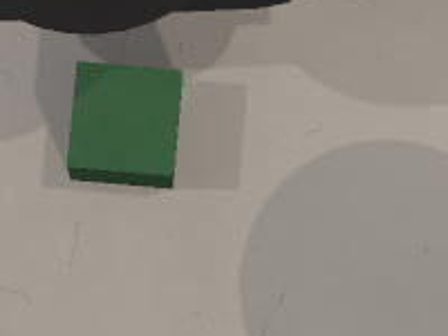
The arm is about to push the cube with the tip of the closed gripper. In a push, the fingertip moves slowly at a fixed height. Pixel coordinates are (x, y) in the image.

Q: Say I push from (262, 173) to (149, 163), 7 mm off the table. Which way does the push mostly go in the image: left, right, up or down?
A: left

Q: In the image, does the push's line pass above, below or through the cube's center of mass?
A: Below it

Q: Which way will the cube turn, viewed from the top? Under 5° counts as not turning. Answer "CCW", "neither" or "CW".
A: CW
